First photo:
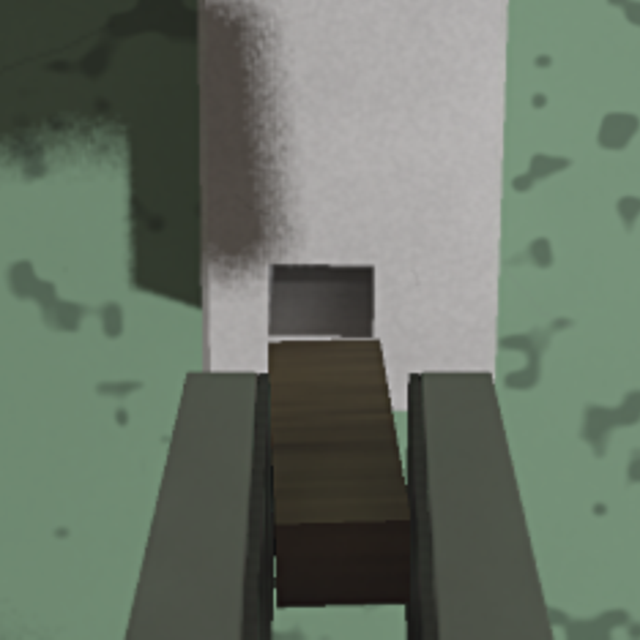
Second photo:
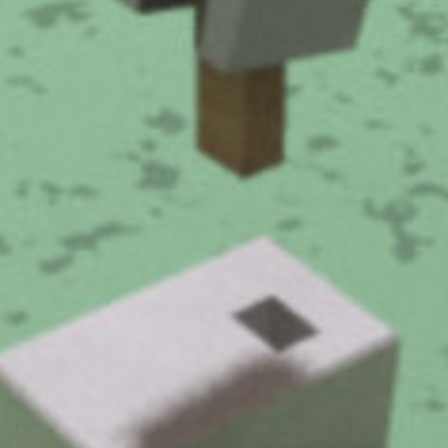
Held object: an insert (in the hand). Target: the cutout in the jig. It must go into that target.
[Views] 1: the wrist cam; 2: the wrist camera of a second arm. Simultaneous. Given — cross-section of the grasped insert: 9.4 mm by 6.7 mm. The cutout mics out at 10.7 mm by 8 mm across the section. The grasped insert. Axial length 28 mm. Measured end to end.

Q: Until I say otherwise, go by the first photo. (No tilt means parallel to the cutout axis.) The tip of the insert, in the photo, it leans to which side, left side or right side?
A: left
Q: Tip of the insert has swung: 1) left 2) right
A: 1
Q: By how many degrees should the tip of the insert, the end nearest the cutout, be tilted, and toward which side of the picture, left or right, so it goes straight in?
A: 3° to the right
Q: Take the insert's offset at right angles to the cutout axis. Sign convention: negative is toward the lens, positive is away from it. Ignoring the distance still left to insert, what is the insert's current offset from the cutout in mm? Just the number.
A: -7
